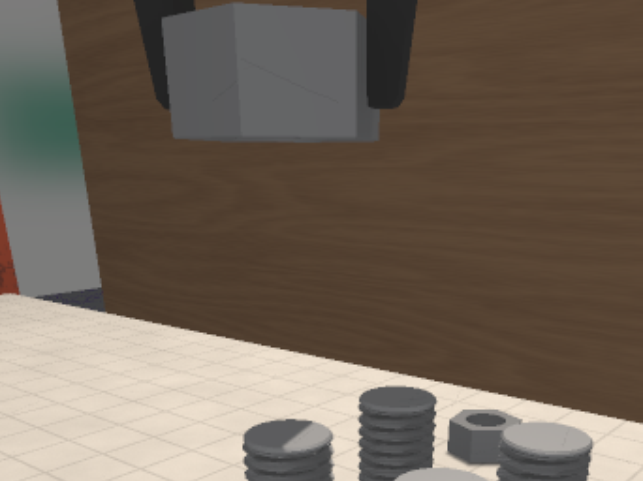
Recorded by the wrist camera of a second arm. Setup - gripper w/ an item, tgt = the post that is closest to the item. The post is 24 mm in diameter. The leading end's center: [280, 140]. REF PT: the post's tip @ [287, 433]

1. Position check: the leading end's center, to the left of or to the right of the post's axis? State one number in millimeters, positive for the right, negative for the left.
1.2
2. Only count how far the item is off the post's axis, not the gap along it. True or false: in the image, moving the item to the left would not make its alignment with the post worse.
True
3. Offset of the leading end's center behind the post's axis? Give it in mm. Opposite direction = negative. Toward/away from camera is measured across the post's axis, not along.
-2.5
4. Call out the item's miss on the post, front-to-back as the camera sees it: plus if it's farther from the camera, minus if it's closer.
-2.5 mm
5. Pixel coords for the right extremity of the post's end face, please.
[329, 431]
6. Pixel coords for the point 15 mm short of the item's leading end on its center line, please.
[276, 56]
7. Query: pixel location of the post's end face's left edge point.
[245, 434]
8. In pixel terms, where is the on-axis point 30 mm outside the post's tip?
[282, 314]
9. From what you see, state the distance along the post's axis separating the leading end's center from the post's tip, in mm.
66.8 mm
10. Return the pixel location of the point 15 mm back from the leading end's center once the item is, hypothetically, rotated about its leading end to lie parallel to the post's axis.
[276, 56]
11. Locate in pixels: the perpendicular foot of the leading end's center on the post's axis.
[274, 140]
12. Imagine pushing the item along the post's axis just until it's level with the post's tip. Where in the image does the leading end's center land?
[292, 436]
